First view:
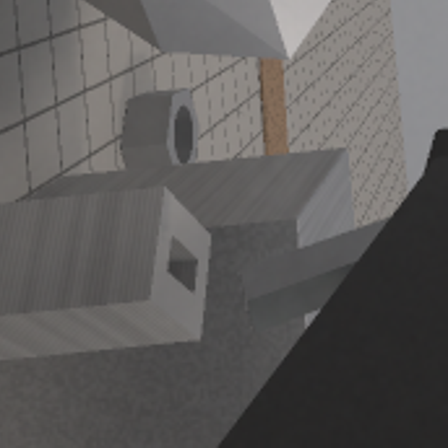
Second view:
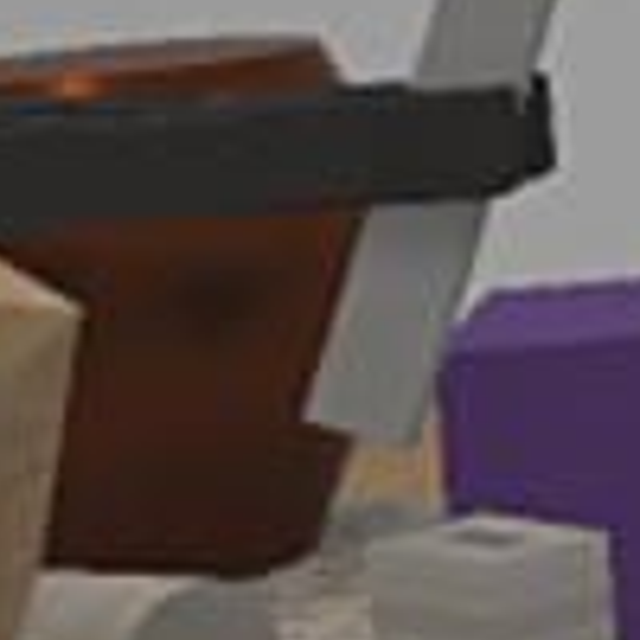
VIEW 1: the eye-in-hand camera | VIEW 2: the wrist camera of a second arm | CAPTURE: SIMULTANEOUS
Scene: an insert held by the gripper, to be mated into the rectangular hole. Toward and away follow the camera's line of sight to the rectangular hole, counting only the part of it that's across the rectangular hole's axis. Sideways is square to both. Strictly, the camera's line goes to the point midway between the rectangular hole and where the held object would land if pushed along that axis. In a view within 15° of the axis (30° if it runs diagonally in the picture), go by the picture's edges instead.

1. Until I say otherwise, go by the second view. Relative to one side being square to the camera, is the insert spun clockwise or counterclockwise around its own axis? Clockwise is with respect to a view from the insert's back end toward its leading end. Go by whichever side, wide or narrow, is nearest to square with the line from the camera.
Clockwise

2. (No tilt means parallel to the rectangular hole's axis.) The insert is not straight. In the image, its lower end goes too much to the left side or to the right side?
left

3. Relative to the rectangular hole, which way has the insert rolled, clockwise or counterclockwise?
Counterclockwise

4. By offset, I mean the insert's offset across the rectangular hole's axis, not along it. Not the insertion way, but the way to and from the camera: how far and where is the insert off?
2.2 mm too far from the camera

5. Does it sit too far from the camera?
Yes.

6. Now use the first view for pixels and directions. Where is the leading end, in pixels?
(244,301)

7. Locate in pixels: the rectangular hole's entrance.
(183,265)

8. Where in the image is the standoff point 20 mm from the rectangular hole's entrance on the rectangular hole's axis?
(367,246)

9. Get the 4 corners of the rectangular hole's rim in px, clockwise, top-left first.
(171,234), (197,259), (194,294), (167,271)

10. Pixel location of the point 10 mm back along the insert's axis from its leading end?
(342,265)

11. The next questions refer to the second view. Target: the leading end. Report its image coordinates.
(359,434)

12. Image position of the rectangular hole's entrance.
(485,538)

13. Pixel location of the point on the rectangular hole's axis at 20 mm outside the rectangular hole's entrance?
(464,291)

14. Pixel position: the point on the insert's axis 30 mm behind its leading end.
(473,75)

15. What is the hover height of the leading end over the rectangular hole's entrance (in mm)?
9.1 mm

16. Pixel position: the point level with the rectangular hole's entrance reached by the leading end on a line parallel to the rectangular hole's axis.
(369,546)

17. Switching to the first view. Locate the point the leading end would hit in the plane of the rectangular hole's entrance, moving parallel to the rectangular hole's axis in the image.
(153,310)
